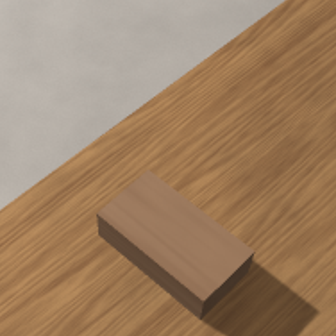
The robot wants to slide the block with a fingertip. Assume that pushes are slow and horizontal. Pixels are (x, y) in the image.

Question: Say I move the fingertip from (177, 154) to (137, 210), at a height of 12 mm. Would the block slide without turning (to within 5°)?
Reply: No
